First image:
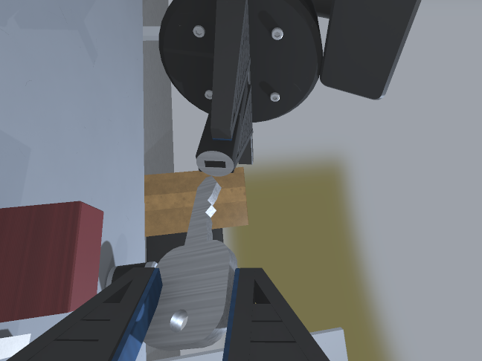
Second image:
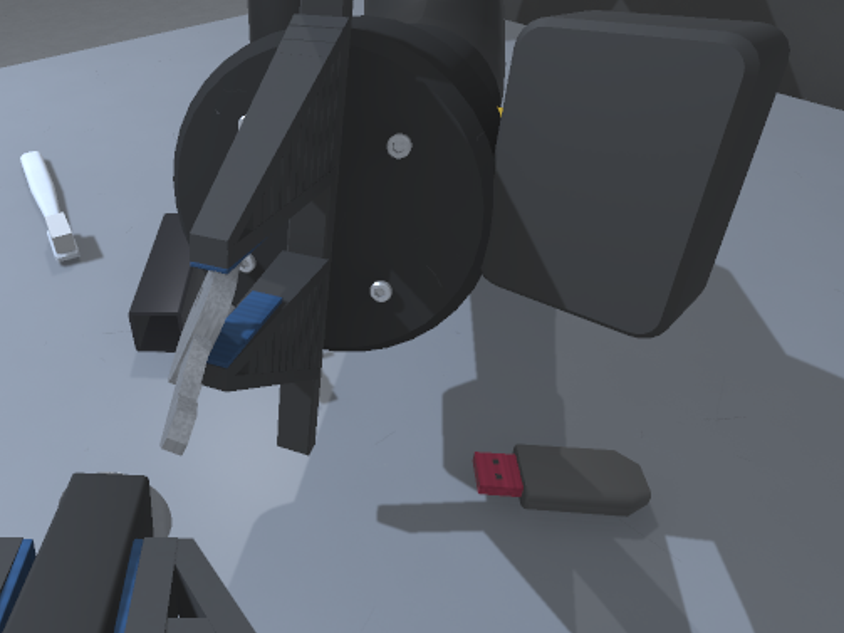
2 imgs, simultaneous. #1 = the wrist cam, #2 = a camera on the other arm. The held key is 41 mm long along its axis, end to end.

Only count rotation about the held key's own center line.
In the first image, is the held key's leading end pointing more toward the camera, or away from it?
away
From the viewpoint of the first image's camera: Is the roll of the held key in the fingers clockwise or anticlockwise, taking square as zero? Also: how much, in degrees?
22 deg anticlockwise
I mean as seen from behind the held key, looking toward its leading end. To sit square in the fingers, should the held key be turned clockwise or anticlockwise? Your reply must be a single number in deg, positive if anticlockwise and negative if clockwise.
-22
